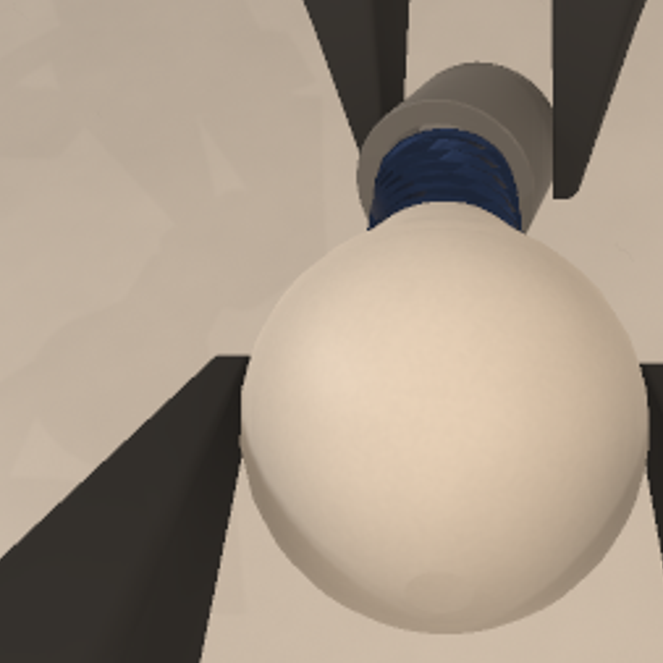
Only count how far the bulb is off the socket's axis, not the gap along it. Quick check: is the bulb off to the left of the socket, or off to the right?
It's off to the right.
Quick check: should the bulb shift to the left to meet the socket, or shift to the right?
It should shift to the left.
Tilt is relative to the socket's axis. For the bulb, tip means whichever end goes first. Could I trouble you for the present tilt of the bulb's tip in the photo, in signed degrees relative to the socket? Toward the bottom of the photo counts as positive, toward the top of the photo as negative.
-8°
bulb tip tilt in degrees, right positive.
-16
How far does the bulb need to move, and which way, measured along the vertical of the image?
4.9 mm toward the bottom
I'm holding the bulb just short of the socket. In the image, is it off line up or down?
up
